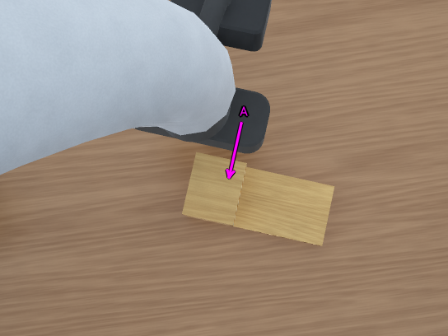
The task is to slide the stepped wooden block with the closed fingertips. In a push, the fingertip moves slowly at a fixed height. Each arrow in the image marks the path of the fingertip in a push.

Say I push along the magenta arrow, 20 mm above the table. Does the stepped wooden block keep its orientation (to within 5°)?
No
